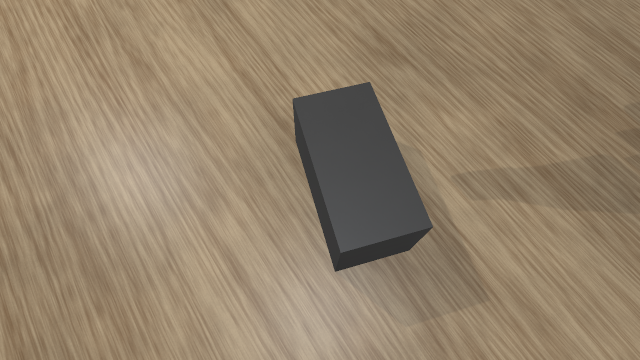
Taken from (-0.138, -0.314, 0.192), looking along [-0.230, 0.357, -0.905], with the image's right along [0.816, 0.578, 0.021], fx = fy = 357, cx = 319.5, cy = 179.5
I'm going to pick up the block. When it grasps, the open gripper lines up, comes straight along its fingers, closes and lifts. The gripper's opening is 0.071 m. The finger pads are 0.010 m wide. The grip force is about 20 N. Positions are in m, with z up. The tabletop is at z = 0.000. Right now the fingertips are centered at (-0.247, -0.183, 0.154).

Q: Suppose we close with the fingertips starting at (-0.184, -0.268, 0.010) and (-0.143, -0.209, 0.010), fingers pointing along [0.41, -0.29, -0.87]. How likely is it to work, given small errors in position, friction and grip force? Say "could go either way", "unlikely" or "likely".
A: likely
